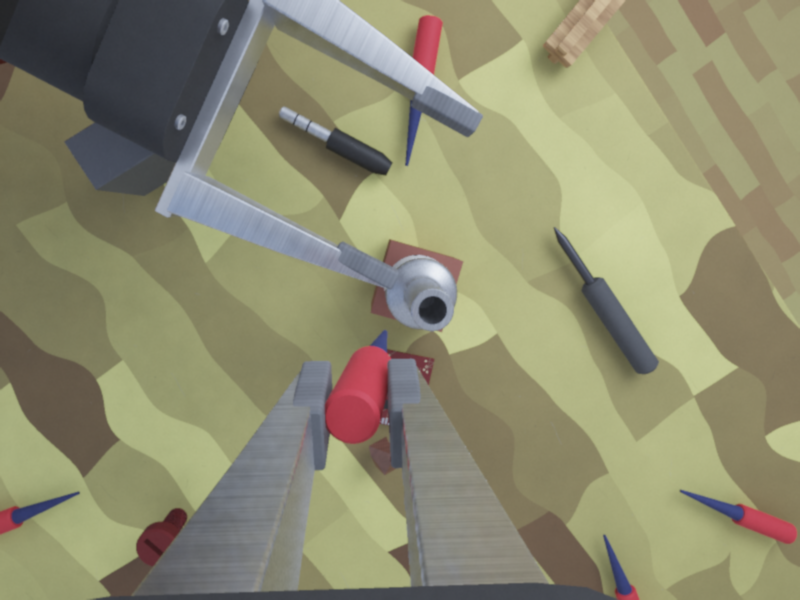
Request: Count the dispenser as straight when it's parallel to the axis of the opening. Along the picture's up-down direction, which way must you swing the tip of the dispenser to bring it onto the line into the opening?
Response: Downward
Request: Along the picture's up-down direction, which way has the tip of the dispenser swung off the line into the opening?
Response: Upward
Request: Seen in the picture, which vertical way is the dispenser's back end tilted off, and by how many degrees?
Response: Down, 3°
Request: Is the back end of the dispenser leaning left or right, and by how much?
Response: Left, 7°
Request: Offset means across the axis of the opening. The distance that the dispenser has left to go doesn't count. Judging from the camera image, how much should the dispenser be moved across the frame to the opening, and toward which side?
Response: 18 mm toward the right
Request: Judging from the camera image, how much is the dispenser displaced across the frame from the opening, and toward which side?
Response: 18 mm toward the left
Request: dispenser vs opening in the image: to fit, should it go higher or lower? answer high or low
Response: high
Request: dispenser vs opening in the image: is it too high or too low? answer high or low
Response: low
